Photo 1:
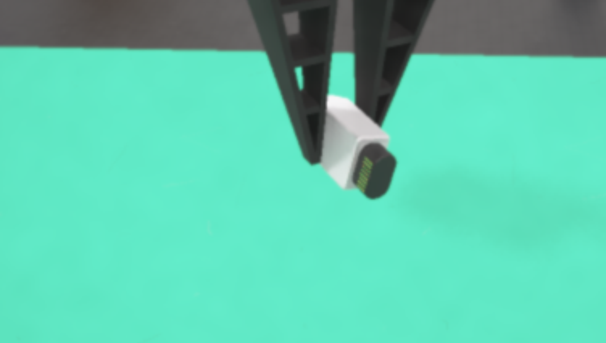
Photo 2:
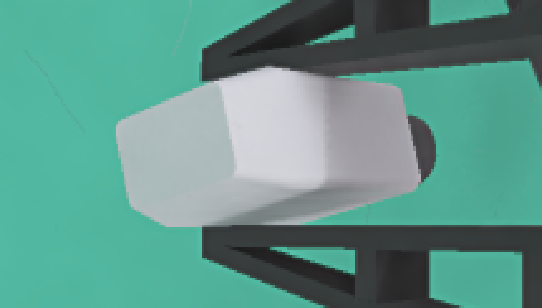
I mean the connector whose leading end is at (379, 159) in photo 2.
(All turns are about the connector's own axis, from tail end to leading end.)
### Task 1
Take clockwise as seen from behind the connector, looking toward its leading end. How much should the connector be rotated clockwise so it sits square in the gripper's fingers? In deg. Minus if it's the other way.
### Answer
14
